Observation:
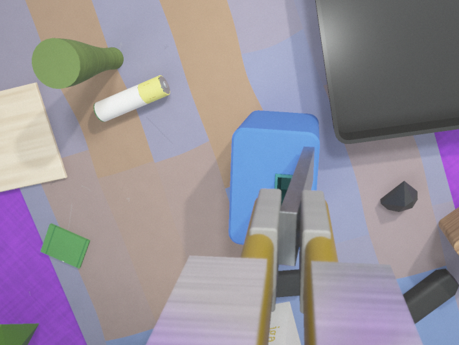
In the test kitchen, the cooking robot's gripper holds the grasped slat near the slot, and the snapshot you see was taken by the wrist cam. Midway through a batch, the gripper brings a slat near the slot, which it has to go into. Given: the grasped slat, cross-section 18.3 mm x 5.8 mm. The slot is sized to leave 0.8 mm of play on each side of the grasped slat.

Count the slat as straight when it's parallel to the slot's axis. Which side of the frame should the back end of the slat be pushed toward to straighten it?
Right
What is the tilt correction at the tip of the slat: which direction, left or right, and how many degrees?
Left, 4°
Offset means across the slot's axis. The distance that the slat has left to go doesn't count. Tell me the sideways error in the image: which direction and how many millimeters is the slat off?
Right, 11 mm
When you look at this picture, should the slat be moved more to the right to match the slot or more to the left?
left
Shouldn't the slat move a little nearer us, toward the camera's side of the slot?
No
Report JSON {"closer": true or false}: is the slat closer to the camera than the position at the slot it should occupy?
{"closer": true}
